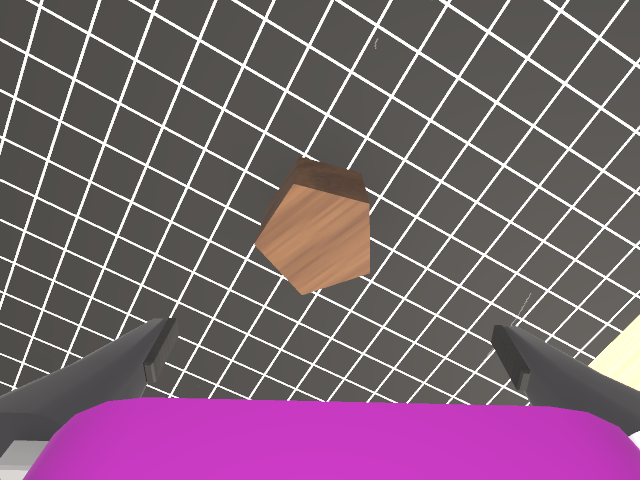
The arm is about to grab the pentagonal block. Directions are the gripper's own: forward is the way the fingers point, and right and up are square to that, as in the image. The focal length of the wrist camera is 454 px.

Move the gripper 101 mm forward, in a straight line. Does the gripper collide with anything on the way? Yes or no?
Yes

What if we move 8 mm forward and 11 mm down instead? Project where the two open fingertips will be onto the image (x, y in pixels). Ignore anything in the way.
[189, 341] and [477, 347]

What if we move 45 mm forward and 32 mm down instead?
[219, 329] and [441, 334]

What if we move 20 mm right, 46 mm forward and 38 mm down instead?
[270, 338] and [487, 343]

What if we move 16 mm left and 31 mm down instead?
[138, 407] and [424, 414]

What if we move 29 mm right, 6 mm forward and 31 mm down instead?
[283, 395] and [559, 401]

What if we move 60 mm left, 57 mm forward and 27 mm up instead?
[58, 177] and [296, 181]

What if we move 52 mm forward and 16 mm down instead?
[221, 285] and [442, 290]

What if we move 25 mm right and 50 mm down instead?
[271, 454] and [543, 461]
